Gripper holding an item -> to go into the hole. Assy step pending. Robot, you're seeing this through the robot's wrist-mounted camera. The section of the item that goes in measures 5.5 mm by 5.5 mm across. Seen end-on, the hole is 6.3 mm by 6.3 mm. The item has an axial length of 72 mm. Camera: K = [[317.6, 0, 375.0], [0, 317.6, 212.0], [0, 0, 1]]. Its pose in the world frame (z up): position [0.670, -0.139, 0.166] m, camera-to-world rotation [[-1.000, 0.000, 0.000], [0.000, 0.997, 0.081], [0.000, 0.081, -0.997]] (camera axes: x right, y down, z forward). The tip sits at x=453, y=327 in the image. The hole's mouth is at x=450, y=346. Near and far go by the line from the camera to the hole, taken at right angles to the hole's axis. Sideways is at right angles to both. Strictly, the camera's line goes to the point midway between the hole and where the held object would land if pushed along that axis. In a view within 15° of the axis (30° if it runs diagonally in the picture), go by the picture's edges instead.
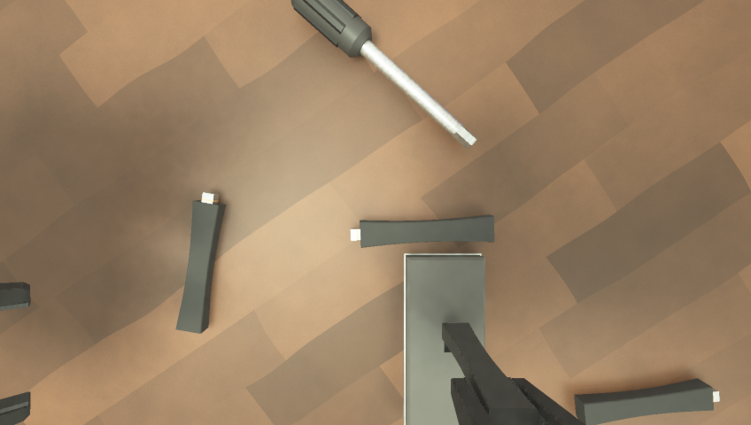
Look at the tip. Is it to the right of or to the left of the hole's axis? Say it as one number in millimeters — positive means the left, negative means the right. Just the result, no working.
-6

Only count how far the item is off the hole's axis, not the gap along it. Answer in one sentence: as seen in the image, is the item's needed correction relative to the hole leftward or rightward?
Its needed correction is leftward.
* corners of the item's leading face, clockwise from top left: x=447, y=322, x=459, y=322, x=459, y=333, x=447, y=333
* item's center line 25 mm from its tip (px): x=467, y=349
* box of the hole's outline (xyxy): [444, 339, 456, 352]
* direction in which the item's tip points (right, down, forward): [0.02, 0.00, 1.00]

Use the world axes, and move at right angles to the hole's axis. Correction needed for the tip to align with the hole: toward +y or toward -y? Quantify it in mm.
9 mm +y

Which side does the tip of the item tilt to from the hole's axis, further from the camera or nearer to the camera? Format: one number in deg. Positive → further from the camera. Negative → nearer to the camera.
1

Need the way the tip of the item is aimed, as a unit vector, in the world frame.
[-0.02, 0.08, -1.00]

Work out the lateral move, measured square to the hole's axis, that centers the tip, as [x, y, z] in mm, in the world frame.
[1.3, 9.5, 0.7]

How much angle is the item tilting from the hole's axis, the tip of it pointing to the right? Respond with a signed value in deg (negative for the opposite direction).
1
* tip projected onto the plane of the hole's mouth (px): x=453, y=327

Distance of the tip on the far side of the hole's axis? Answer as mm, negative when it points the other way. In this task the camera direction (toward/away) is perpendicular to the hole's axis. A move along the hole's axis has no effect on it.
-7

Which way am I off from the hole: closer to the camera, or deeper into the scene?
Closer to the camera.
